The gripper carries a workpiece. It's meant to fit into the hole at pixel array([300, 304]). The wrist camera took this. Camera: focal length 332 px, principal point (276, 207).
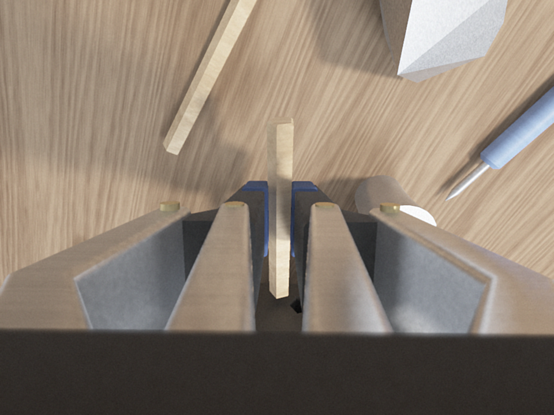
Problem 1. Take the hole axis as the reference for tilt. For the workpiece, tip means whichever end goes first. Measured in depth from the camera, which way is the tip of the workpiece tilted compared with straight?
Away from the camera

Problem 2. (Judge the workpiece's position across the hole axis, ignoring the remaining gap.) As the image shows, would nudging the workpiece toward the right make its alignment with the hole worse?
No

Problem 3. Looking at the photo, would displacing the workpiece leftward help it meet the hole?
No

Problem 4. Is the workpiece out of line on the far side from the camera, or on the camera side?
On the far side from the camera, 2.9 mm.

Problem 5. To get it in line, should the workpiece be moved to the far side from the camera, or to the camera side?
To the camera side, 2.9 mm.

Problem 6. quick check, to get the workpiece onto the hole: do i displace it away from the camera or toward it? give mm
toward the camera, 2.9 mm

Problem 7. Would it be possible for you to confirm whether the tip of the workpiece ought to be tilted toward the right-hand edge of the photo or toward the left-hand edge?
It ought to be tilted toward the left-hand edge.
